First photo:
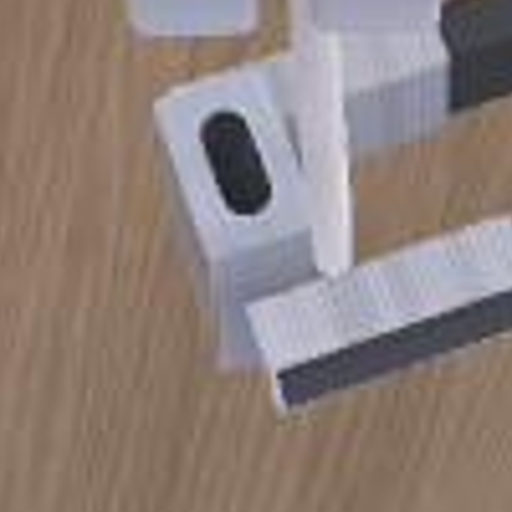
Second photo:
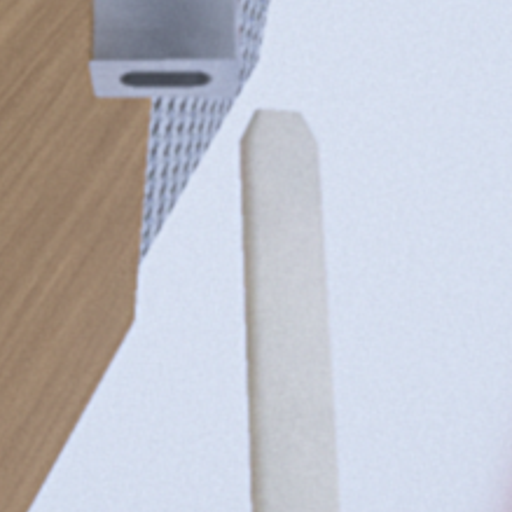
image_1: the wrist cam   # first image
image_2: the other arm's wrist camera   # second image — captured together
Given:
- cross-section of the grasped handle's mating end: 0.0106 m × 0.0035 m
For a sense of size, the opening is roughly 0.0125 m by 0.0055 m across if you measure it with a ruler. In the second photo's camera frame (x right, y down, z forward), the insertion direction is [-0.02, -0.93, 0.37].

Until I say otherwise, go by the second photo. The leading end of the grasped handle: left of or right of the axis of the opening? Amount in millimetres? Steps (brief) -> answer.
Leading end at [278, 112], opening at [165, 79]
Gap along the axis ≈ 7.1 mm
Pushed straight in, it lands at [275, 60]
Its miss has a component of 110.0 px right
Scale that way ≈ 7.67 px/mm
Offset = 110.0 / 7.67 = 14.3 mm
So: 14.3 mm right

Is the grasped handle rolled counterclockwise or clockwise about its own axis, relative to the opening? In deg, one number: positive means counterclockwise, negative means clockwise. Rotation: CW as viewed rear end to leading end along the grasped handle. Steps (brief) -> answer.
Across its leading end, its midline runs from [254, 110] to [300, 114]
Matched to the opening, that would run from [252, 112] to [303, 112]
So it's rolled about 19° clockwise
So: -19

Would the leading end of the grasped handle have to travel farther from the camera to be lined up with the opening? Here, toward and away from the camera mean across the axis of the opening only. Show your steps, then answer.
The second photo: leading end at [278, 112], opening at [165, 79]
The first photo: leading end at [333, 238], opening at [235, 162]
Let g be the gap along the axis, d the offset away from the second photo's camera, and s the offset to the right in the second photo
s ≈ 14.3 mm
In the second photo it looks 4.2 mm out along the axis: 0.92 g + 0.39 d - 0.02 s = 4.2
In the first photo it looks 9.4 mm across the axis (right is positive): -0.95 d + 0.32 s = 9.4
Solving: g = 7.0 mm, d = -5.1 mm
So: yes

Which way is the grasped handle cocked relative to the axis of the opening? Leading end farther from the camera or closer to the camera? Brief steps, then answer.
If it were straight, the grasped handle would be seen about 69° from end-on
It's seen about 72° from end-on
Its rear end leans 72 - 69 = 3° farther from the camera, so its leading end points closer to the camera
So: closer
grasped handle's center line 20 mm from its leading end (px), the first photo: [326, 168]
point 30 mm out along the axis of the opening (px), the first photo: [227, 40]
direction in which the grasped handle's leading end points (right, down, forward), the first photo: [0.03, 0.32, 0.95]
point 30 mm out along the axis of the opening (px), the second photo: [167, 306]
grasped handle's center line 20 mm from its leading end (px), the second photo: [285, 273]
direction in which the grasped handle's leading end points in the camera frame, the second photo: [-0.02, -0.95, 0.31]
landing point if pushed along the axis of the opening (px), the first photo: [332, 261]
